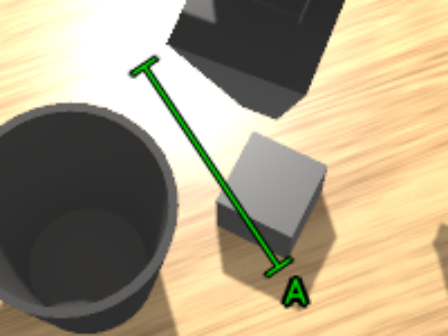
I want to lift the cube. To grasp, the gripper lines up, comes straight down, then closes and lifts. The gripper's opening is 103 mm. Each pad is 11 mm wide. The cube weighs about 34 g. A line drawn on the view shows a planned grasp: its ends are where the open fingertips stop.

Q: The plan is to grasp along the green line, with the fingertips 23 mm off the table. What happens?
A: It slips out as the fingers close.
